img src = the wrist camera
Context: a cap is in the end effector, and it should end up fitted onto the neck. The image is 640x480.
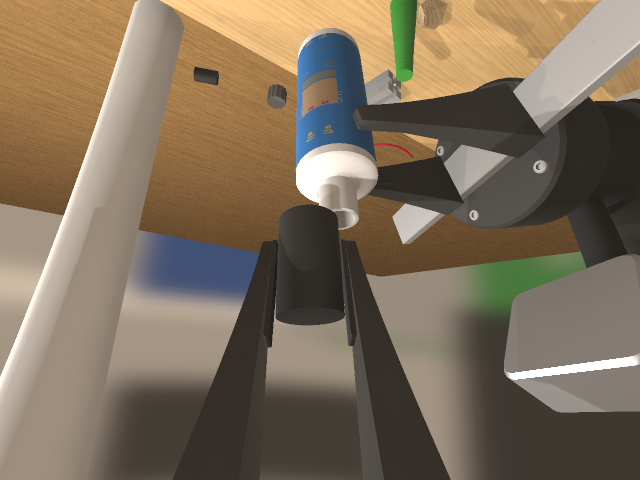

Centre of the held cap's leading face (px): x=308, y=220
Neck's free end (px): x=339, y=220
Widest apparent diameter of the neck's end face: 40 px
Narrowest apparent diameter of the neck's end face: 21 px
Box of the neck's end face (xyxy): [319, 208, 359, 230]
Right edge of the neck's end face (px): x=359, y=219
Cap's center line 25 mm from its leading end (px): x=310, y=300
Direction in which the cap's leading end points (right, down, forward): [-0.03, -0.88, 0.48]

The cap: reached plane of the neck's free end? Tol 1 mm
Yes
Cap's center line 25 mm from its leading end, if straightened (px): x=309, y=299
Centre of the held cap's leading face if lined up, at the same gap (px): x=339, y=220
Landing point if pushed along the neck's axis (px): x=308, y=219
